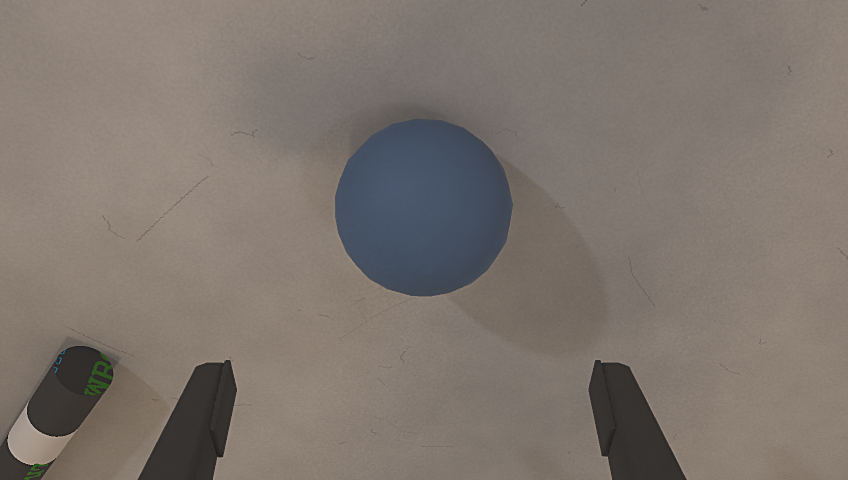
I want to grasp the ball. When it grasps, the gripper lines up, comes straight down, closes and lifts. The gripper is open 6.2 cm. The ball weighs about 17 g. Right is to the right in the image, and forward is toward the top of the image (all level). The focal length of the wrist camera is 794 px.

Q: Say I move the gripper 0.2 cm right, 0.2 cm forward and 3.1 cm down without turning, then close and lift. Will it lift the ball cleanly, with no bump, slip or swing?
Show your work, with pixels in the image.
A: Open fingertips: [269, 245] and [577, 246]
Their height above the table: 3.2 cm
Way in: clear.
The fingers overlap it by 0.6 cm from their tips.
They meet a corner or a slope.
That's too steep for friction to hold.
Answer: No
